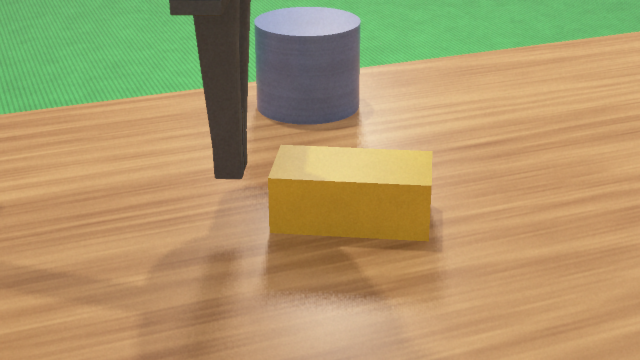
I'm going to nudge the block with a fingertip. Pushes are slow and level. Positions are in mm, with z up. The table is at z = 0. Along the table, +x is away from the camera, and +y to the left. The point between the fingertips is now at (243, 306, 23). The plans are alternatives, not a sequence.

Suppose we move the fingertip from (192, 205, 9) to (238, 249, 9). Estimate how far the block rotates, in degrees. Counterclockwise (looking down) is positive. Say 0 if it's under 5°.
33

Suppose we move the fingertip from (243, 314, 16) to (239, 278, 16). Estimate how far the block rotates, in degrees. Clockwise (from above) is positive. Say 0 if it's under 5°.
0

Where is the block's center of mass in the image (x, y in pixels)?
(352, 191)

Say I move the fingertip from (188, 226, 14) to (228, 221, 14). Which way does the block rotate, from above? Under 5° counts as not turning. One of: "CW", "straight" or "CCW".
CCW

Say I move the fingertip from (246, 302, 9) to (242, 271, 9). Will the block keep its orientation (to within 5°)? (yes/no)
yes

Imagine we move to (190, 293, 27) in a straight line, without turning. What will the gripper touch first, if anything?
Nothing

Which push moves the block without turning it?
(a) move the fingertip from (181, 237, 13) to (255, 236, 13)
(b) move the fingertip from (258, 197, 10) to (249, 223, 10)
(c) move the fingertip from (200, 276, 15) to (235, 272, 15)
(b)

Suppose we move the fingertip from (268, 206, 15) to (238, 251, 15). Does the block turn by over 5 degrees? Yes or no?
Yes

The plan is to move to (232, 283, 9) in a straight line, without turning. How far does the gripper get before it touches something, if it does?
About 16 mm
